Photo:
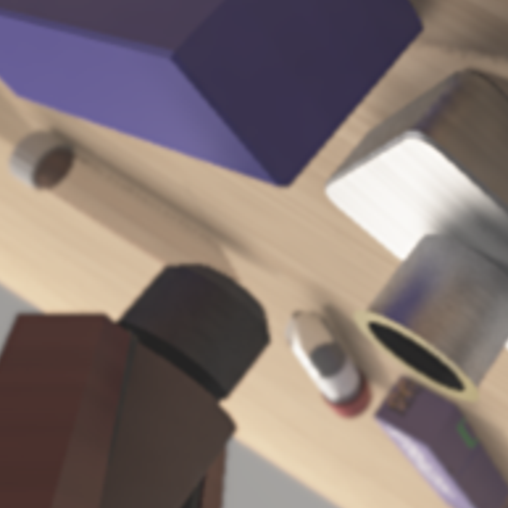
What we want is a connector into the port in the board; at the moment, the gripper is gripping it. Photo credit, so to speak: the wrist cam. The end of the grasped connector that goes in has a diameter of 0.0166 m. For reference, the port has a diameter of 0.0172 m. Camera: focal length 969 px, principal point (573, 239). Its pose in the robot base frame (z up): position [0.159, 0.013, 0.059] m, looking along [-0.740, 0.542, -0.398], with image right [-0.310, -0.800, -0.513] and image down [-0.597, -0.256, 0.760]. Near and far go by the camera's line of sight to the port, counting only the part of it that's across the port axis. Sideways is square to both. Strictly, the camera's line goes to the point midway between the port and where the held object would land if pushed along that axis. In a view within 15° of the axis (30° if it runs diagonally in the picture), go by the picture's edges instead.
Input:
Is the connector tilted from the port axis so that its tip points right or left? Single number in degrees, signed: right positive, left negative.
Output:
-1
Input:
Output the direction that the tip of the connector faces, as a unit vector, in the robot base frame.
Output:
[-0.07, 0.10, -0.99]
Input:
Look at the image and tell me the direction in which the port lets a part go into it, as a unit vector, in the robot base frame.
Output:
[0.00, 0.00, -1.00]
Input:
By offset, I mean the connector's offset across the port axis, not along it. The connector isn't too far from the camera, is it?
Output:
No, it isn't.
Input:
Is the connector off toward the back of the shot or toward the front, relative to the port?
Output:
Toward the front
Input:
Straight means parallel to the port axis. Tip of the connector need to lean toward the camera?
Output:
Yes
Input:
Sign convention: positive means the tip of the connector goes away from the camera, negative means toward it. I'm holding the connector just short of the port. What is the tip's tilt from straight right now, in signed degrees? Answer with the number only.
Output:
7
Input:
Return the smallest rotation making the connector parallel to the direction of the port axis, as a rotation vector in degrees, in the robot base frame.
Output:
[-6, -4, 0]
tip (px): (229, 291)
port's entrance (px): (416, 356)
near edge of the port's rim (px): (428, 348)
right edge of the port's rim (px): (463, 391)
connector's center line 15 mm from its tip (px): (152, 385)
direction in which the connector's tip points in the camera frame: [0.45, -0.74, 0.50]
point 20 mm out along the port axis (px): (332, 474)
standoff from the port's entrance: 9.2 mm
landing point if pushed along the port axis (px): (273, 238)
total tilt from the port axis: 7°
